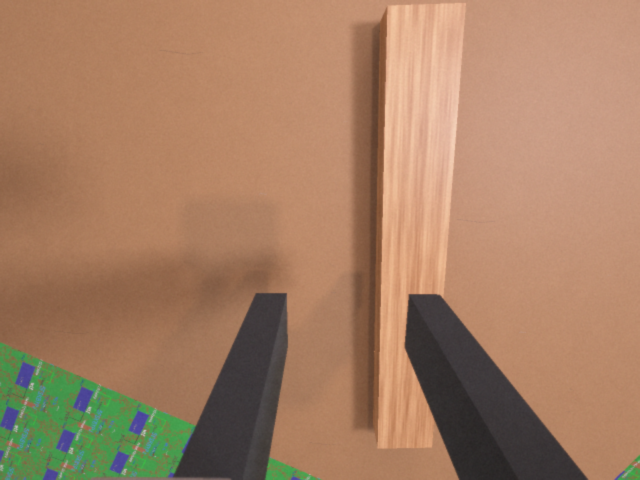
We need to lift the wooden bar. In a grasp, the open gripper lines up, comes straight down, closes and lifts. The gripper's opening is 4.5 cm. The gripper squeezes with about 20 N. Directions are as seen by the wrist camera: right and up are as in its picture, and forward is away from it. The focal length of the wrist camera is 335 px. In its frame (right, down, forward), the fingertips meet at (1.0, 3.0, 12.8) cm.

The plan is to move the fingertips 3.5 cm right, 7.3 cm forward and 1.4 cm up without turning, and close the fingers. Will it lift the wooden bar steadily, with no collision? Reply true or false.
false

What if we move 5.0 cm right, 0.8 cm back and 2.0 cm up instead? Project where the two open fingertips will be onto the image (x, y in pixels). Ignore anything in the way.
(425, 267) and (550, 268)

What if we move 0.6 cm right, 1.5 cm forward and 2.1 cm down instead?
(304, 358) and (409, 359)
